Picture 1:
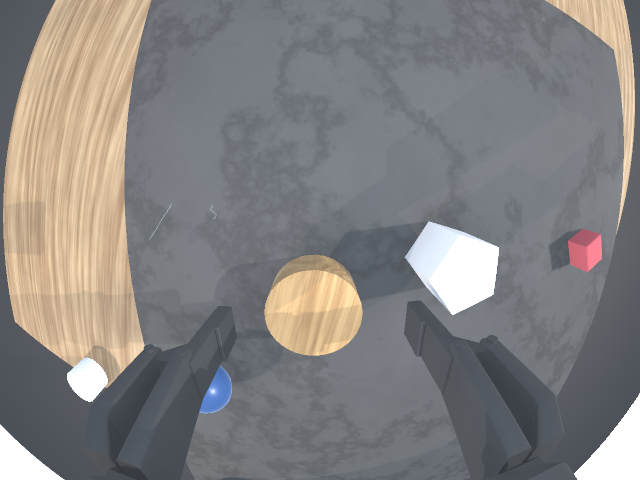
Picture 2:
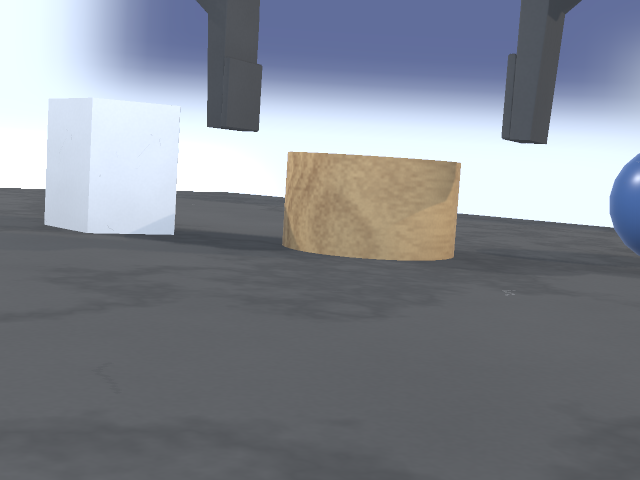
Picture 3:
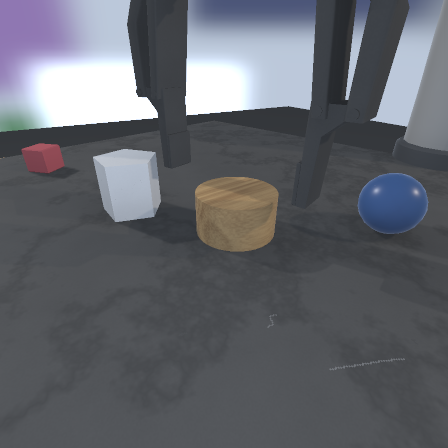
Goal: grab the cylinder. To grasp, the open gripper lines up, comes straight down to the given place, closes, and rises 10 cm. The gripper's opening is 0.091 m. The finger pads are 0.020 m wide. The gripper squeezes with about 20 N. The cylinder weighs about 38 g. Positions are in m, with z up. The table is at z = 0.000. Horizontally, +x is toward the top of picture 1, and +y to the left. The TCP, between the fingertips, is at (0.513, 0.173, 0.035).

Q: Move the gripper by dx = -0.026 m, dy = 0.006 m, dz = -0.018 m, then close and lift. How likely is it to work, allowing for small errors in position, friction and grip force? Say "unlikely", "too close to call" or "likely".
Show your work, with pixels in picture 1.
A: Open fingertips: (237, 344) and (382, 341)
Their height above the table: 0.017 m
Way in: clear.
The fingers overlap it by 0.011 m from their tips.
They meet a corner or a slope.
That's too steep for friction to hold.
Answer: unlikely
